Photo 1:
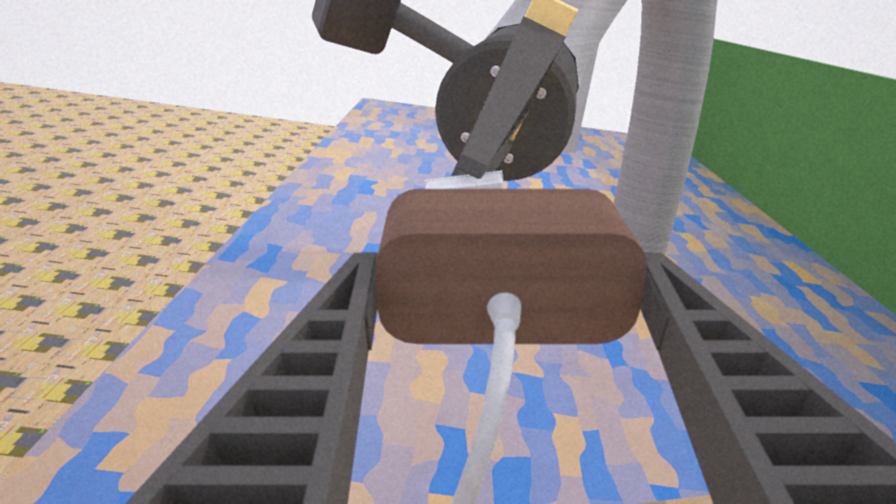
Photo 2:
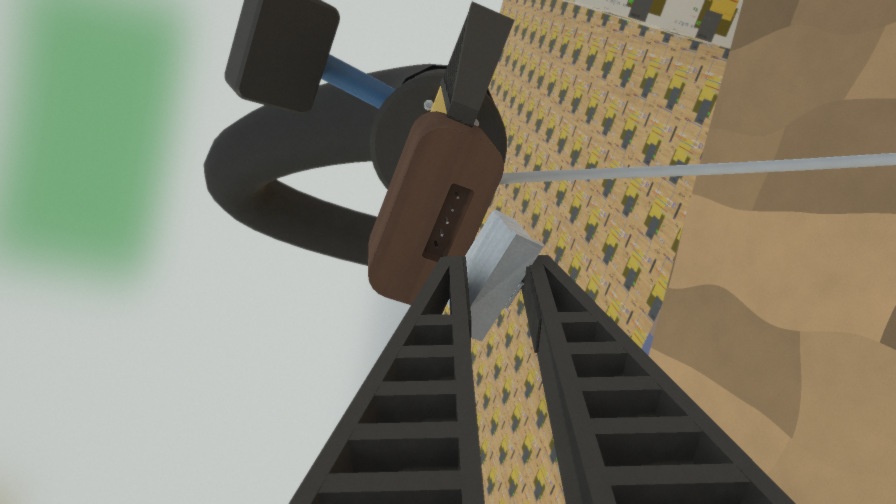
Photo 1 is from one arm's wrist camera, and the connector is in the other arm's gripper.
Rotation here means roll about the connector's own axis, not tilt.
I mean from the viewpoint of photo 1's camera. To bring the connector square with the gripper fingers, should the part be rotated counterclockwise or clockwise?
clockwise

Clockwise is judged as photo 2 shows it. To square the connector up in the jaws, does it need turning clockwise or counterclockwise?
counterclockwise

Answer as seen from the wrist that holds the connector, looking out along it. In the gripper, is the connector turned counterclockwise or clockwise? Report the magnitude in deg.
30.6 degrees clockwise

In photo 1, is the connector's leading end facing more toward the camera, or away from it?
toward

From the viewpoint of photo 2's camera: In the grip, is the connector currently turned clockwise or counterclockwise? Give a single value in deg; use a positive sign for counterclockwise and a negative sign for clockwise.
-30.6
